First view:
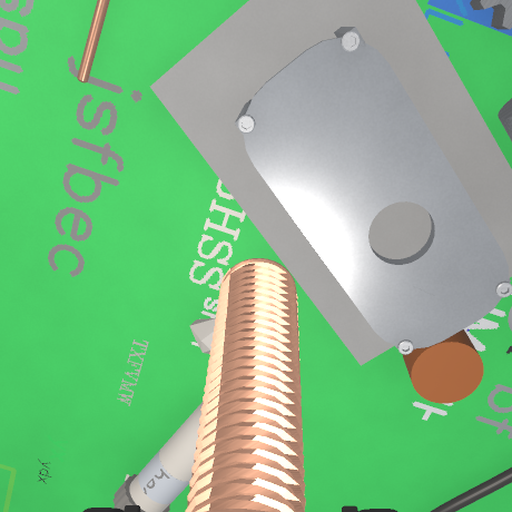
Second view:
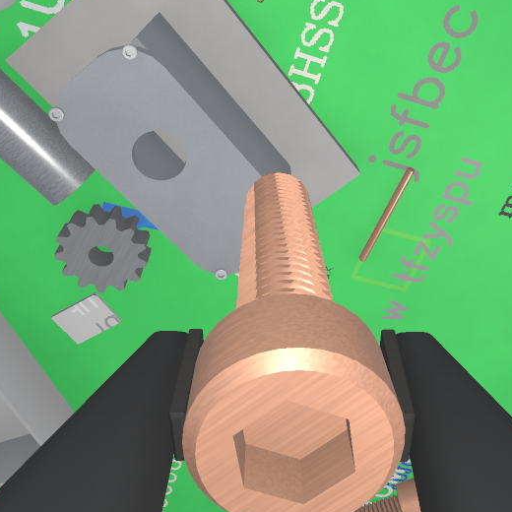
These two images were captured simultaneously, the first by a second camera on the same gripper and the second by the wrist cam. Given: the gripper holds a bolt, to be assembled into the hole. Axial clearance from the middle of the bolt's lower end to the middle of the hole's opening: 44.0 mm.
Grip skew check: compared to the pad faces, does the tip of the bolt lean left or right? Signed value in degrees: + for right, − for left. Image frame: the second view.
-3
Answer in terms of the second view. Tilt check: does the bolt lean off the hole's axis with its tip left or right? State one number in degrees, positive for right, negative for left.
+2
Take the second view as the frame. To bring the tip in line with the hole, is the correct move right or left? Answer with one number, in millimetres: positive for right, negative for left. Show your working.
Tip at [277, 201], hole at [159, 156]
Gap along the axis ≈ 44.0 mm
Pushed straight in, it lands at [273, 147]
Its miss has a component of 111.3 px right
Scale that way ≈ 2.67 px/mm
Offset = 111.3 / 2.67 = 41.7 mm
So: -41.7
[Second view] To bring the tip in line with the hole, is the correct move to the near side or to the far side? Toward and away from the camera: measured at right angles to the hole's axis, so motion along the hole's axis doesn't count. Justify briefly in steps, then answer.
The second view: tip at [277, 201], hole at [159, 156]
The first view: tip at [258, 290], hole at [401, 234]
Let g be the gap along the axis, d the offset away from the second view's camera, and s the offset to the right in the second view
s ≈ 41.6 mm
In the second view it looks 0.4 mm out along the axis: 0.42 g + 0.88 d - 0.21 s = 0.4
In the first view it looks -5.5 mm out along the axis: 0.34 g - 0.67 d - 0.66 s = -5.5
Solving: g = 43.8 mm, d = -10.5 mm
So: far side
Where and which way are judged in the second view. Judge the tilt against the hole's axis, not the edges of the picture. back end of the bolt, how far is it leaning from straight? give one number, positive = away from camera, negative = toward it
-8°
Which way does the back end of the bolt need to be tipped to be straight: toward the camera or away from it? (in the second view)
The back end needs to be tipped away from the camera.
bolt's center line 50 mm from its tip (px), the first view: [251, 421]
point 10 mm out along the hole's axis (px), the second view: [155, 167]
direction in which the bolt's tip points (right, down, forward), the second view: [-0.04, -0.31, 0.95]
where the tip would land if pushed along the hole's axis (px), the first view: [264, 239]
